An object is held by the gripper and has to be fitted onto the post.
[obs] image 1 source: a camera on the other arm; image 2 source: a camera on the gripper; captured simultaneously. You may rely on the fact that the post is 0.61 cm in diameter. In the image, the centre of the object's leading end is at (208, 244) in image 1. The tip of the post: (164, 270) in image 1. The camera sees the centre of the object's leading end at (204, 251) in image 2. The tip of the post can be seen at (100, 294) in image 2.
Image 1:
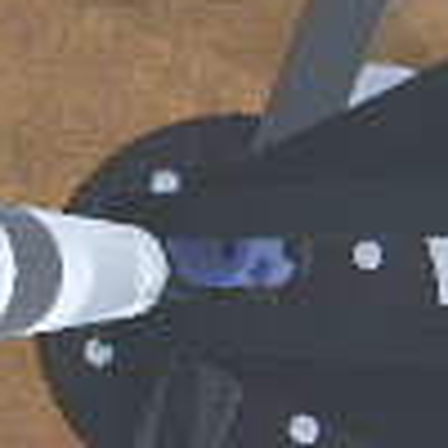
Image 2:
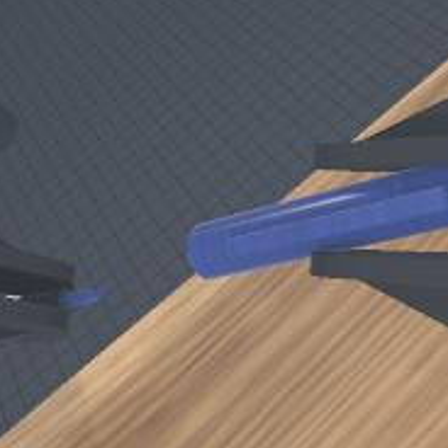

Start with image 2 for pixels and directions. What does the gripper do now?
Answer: Shift the object 3 mm down in the image. Then guide it straight on.
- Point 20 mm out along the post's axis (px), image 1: (191, 270)
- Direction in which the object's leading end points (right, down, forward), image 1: [-0.22, 0.00, -0.98]
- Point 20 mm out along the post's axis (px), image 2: (176, 277)
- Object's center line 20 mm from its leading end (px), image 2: (294, 230)
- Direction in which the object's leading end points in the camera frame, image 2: [-0.86, 0.23, 0.45]
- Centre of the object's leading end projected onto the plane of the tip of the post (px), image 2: (98, 277)
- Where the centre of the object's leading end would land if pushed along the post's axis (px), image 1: (174, 239)
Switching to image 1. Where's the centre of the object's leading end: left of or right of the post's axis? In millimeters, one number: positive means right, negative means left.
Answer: 1
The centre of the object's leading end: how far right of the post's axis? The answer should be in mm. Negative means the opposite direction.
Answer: 1
